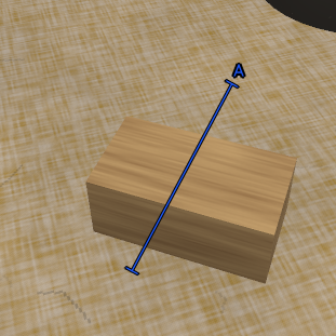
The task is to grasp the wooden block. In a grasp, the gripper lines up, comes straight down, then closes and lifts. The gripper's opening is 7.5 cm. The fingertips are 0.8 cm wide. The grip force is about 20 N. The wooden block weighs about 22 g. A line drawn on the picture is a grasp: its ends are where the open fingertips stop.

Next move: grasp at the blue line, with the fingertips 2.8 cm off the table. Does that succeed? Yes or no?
No
